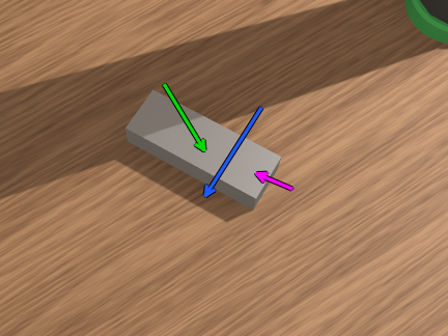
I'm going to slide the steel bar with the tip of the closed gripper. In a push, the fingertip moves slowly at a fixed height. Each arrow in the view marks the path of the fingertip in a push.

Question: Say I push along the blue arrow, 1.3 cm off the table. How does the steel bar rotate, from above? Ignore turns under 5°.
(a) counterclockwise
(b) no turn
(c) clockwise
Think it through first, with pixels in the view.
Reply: The push goes from [260, 108] to [205, 195].
In the view, it goes mostly down.
The center of mass is at [202, 148].
The push's line passes right of the center of mass.
Pushing down, right of the center of mass, turns it clockwise.
Answer: c
